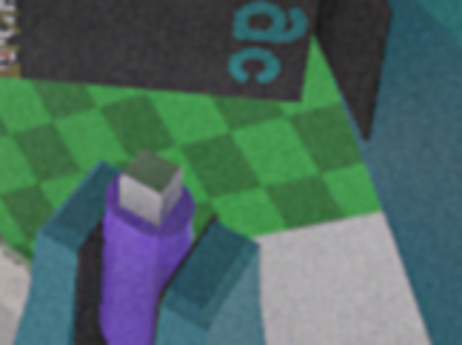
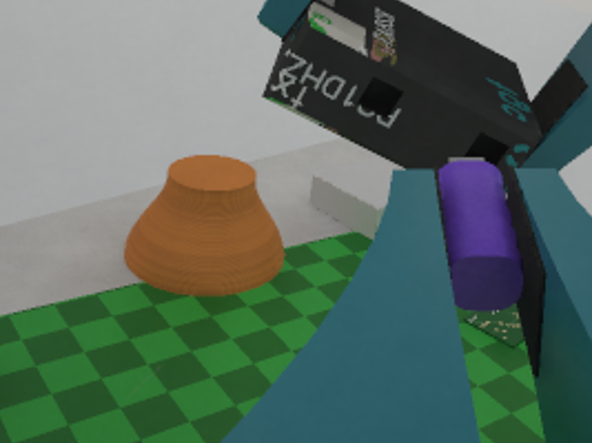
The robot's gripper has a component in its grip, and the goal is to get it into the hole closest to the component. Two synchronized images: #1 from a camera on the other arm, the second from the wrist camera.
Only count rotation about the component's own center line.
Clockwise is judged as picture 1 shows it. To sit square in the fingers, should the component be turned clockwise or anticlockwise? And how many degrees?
0°
